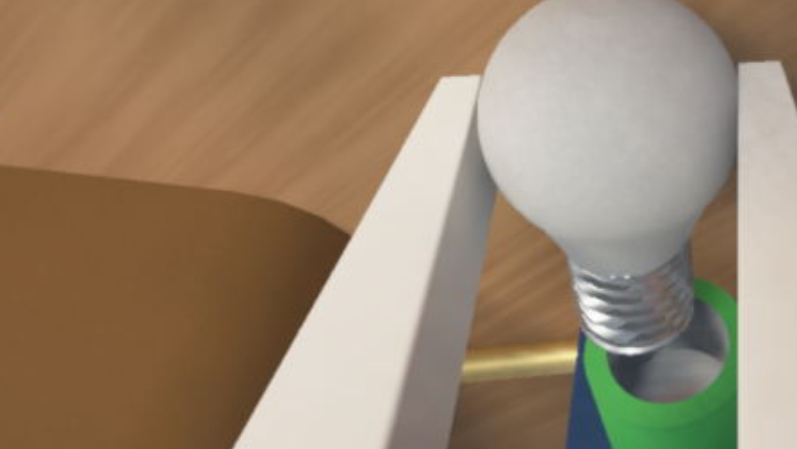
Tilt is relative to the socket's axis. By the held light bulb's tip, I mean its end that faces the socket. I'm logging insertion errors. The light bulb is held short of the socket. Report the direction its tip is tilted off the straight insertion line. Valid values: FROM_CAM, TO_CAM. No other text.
TO_CAM
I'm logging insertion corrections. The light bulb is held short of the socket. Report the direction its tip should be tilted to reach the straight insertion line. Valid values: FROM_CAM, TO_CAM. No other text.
FROM_CAM
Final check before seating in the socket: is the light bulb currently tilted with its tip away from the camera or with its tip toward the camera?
It is tilted with its tip 5° toward the camera.
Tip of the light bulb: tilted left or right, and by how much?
Left by 5°
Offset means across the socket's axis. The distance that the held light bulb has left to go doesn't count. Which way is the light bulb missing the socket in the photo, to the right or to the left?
It's missing it to the left.
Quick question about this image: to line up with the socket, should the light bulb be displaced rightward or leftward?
It should be displaced rightward.
